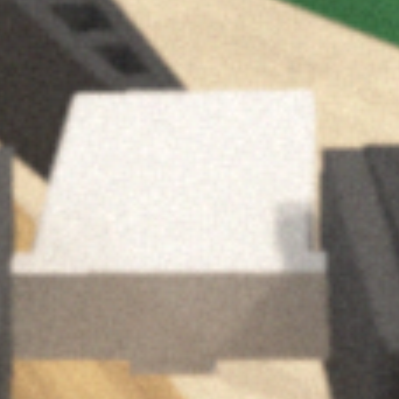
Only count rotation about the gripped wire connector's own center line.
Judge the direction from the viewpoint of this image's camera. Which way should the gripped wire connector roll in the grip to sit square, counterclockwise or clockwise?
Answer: clockwise

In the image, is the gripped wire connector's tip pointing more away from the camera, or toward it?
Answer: away
